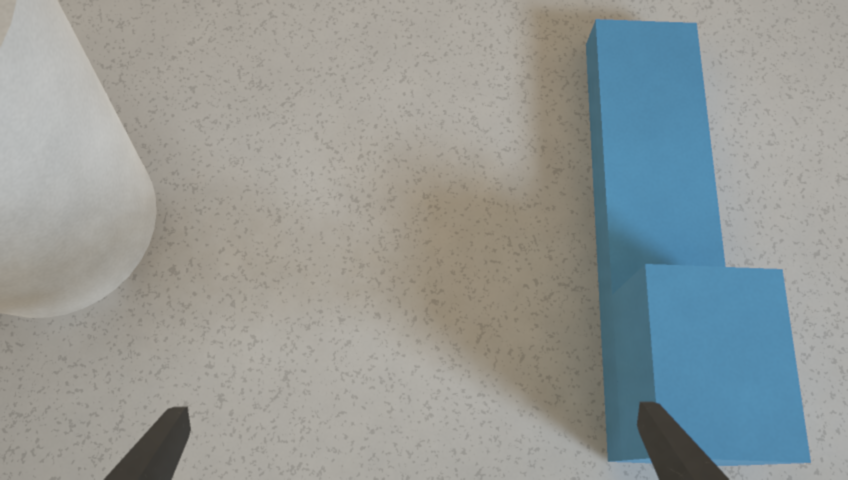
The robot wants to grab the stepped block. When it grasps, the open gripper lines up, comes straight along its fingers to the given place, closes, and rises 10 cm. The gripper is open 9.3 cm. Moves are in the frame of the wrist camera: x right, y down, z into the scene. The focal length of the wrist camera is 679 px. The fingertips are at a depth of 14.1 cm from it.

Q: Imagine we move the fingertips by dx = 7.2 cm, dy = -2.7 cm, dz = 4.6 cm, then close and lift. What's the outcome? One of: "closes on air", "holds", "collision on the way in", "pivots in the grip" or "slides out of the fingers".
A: holds
